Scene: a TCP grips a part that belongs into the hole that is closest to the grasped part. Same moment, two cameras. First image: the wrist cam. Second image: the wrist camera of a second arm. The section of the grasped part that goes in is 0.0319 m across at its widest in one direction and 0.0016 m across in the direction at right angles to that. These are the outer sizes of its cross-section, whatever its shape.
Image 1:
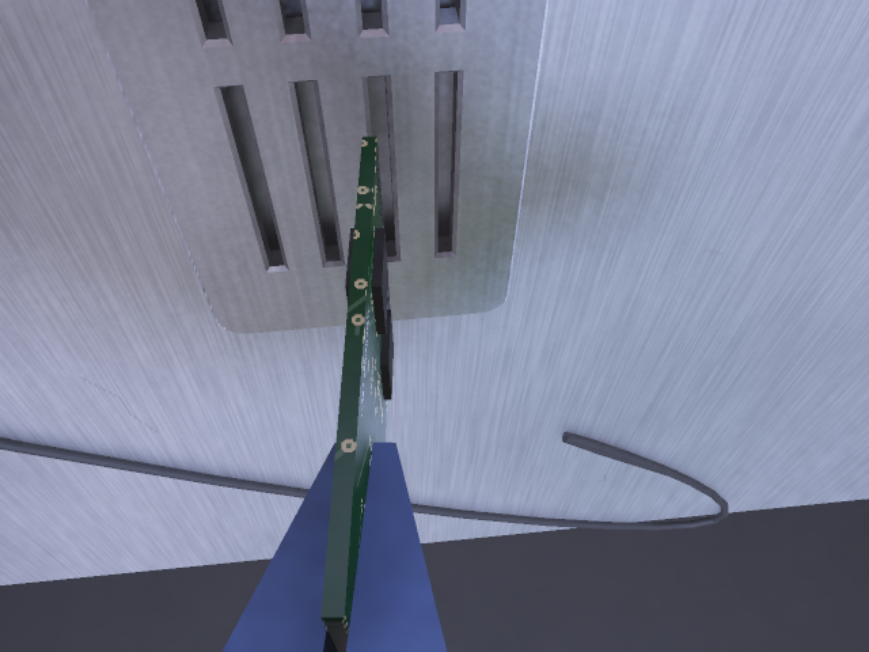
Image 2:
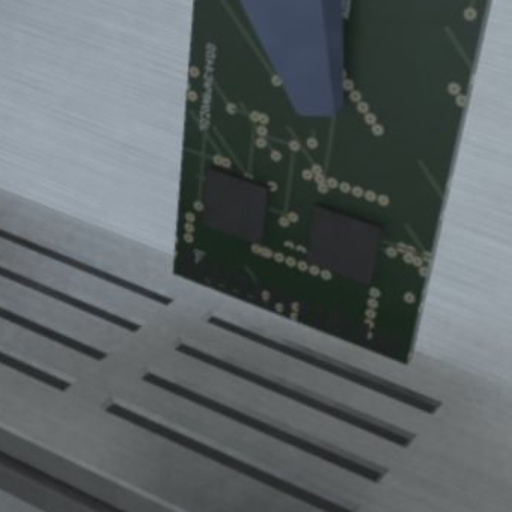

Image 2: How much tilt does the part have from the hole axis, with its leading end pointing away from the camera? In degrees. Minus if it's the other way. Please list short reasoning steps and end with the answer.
If it were straight, the part would be seen about 58° from end-on
It's seen about 53° from end-on
Its back end leans 58 - 53 = 5° towards the camera, so its leading end points away from the camera
Answer: 5

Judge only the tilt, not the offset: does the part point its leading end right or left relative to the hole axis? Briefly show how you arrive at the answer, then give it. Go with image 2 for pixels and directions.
Leading end at (287, 315)
20 mm back along its center line: (308, 176)
If it were straight, that would be at (318, 169)
The difference has a component of 8.2 px left
At about 8.89 px/mm, that's 8.2 / 8.89 = 0.9 mm
Its back end leans asin(0.9 / 20) = 3° that way, so its leading end points right
Answer: right

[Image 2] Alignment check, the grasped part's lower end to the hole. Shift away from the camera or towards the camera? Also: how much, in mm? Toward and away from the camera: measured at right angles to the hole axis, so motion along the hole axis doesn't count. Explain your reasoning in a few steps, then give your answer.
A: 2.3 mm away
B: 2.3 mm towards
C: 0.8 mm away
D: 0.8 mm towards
Image 2: leading end at (287, 315), hole at (288, 389)
Image 1: leading end at (378, 236), hole at (384, 181)
Let g be the gap along the axis, d the offset away from image 2's camera, and s the offset to the right in image 2
s ≈ -1.9 mm
In image 2 it looks 8.8 mm out along the axis: 0.82 g + 0.57 d = 8.8
In image 1 it looks -1.4 mm across the axis (right is positive): 0.95 d + 0.32 s = -1.4
Solving: g = 11.3 mm, d = -0.8 mm
Answer: C

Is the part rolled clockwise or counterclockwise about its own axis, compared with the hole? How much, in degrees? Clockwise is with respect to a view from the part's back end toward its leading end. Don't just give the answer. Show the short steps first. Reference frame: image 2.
Across its leading end, its midline runs from (175, 271) to (409, 362)
Matched to the hole, that would run from (175, 271) to (409, 362)
So it's rolled about 0°
Answer: 0°
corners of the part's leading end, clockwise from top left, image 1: (362, 135), (377, 135), (390, 312), (379, 312)
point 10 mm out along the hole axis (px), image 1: (389, 235)
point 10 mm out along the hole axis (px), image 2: (302, 324)
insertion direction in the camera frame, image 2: [-0.07, 0.80, 0.59]
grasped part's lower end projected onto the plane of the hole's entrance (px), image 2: (272, 389)
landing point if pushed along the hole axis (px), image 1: (372, 174)

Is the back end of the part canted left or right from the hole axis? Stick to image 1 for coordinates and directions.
left

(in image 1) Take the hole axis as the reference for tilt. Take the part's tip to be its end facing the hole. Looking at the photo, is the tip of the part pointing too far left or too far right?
It's pointing too far right.
